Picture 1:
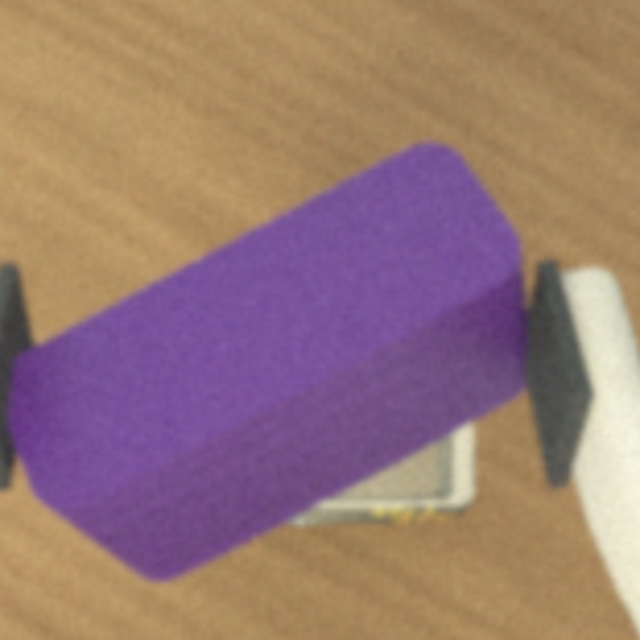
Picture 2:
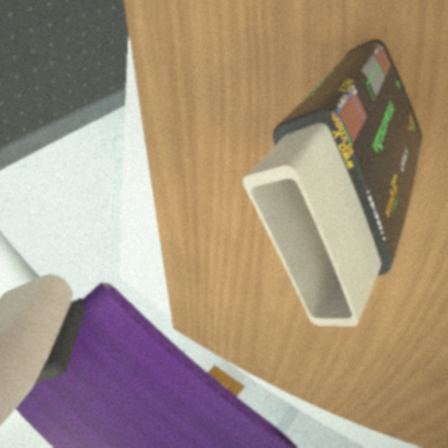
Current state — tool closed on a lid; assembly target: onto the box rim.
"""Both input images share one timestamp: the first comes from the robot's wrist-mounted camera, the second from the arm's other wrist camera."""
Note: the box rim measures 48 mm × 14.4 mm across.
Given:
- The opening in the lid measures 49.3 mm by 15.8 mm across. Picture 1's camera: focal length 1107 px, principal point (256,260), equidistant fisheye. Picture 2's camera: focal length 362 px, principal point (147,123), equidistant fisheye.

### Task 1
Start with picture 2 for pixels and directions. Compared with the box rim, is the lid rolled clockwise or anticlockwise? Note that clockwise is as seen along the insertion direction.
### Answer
Anticlockwise

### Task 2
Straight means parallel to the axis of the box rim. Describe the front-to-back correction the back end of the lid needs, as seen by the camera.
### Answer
Leaning toward the camera

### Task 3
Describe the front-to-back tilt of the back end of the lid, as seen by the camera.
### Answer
Leaning away from the camera

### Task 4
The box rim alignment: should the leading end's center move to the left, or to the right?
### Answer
Right

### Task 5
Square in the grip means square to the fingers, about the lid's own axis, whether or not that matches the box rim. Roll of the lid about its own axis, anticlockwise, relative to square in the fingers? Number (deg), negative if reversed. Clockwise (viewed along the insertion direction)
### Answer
24

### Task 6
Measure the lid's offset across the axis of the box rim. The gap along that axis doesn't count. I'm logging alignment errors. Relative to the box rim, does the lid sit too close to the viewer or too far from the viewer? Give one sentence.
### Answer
It sits too far from the viewer.

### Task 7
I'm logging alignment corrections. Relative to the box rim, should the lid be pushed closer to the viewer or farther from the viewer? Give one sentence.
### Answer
It should be pushed closer to the viewer.

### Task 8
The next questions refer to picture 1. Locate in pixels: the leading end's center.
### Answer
(312,426)

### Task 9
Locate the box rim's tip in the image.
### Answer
(312,460)

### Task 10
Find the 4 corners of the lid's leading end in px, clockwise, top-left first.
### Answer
(91,464), (468,263), (546,381), (144,595)

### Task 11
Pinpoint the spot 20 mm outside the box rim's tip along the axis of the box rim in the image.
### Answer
(312,459)

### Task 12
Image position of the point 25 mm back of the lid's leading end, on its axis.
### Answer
(256,330)

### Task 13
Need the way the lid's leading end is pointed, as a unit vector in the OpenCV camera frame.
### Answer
[0.26, 0.50, 0.82]

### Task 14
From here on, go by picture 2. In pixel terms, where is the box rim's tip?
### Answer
(306,258)

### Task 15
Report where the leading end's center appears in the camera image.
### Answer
(204,374)

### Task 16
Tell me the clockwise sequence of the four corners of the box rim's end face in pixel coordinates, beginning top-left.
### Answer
(239,177), (291,163), (359,326), (312,324)

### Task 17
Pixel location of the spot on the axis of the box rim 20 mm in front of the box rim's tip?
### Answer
(264,321)

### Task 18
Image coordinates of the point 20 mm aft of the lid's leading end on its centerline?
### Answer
(128,441)

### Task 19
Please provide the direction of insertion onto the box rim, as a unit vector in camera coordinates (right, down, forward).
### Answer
[0.68, -0.39, 0.62]

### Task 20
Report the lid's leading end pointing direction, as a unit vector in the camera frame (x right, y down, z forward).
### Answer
[0.71, -0.64, 0.30]

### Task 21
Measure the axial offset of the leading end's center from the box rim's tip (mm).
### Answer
35 mm

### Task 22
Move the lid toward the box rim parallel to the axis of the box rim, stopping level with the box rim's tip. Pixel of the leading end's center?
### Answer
(292,259)

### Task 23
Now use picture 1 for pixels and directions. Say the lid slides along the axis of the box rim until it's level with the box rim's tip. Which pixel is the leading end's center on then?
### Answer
(312,434)
